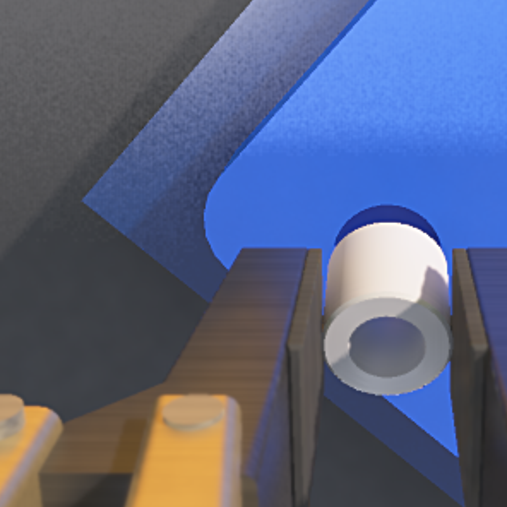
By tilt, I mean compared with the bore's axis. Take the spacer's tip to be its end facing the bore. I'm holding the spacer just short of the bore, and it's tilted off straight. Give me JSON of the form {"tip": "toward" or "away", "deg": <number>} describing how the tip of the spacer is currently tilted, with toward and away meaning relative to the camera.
{"tip": "toward", "deg": 14}

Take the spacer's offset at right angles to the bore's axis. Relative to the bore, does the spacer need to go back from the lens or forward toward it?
Back from the lens, 2.8 mm.

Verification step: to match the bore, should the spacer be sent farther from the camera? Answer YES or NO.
YES
